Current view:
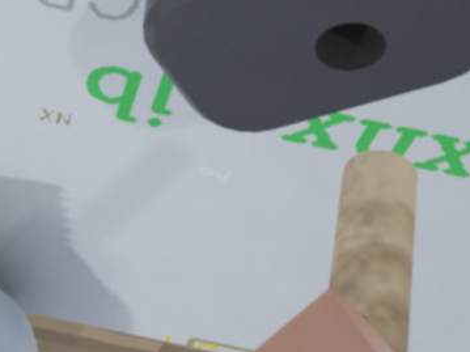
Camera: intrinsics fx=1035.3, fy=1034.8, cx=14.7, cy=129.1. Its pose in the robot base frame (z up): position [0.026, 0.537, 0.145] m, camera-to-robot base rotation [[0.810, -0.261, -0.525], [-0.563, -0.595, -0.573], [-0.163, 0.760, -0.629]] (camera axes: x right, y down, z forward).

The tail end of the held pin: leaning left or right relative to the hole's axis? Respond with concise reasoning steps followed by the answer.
Tip at (380, 172)
20 mm back along its center line: (369, 285)
If it were straight, that would be at (389, 298)
The difference has a component of 18.9 px left
At about 8.5 px/mm, that's 18.9 / 8.5 = 2.2 mm
Its tail end leans asin(2.2 / 20) = 6° that way, so its tip points right
Answer: Left
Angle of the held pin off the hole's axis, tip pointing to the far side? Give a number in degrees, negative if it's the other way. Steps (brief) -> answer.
Tip at (380, 172)
20 mm back along its center line: (369, 285)
If it were straight, that would be at (389, 298)
The difference has a component of 10.7 px to the near side
At about 4.31 px/mm, that's 10.7 / 4.31 = 2.5 mm
Its tail end leans asin(2.5 / 20) = 7° that way, so its tip points to the far side
Answer: 7
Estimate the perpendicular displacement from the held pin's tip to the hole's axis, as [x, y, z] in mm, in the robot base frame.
[-2.1, 3.1, 0.0]
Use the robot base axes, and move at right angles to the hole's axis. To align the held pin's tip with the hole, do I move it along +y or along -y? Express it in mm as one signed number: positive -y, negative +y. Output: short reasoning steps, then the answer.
Move right ≈ -2.9 mm, along [0.95, -0.31, 0.00]
Move to the far side ≈ -2.3 mm, along [-0.31, -0.95, 0.00]
y: -2.9 × -0.31 + -2.3 × -0.95 = 3.1 mm
Answer: -3.1
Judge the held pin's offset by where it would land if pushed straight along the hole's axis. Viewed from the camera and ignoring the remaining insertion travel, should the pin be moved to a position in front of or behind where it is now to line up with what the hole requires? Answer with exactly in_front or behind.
in_front
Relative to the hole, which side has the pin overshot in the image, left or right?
Right
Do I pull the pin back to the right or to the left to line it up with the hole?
left
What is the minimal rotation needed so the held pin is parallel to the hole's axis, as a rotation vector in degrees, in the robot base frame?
[9, 4, 0]
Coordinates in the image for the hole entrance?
(350, 47)
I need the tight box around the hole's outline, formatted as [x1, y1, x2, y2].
[314, 22, 386, 70]
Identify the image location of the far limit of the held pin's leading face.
(380, 193)
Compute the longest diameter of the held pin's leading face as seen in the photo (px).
65 px
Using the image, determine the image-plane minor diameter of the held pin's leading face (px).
43 px
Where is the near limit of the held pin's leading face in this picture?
(379, 150)
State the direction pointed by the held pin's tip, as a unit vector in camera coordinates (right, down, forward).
[0.30, -0.68, 0.67]
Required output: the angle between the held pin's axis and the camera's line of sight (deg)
45 degrees
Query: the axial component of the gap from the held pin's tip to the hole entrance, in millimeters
22.2 mm
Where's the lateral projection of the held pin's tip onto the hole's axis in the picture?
(356, 162)
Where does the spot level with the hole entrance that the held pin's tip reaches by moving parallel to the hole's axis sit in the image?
(371, 56)
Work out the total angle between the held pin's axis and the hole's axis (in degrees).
10 degrees
